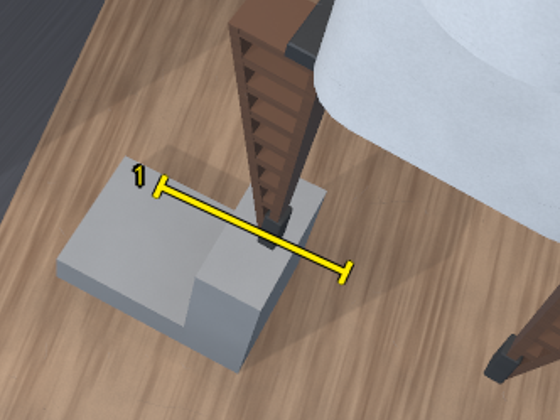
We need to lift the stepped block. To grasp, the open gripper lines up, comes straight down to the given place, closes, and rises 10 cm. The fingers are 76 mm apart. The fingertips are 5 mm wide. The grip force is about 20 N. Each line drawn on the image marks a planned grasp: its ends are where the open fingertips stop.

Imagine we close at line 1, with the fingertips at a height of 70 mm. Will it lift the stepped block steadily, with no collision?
No
